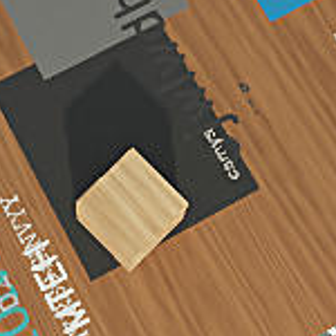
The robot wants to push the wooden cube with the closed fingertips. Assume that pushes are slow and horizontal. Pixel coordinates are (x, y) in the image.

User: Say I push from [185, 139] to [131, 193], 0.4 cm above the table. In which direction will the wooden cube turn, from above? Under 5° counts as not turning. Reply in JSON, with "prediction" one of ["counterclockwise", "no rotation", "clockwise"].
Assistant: {"prediction": "counterclockwise"}
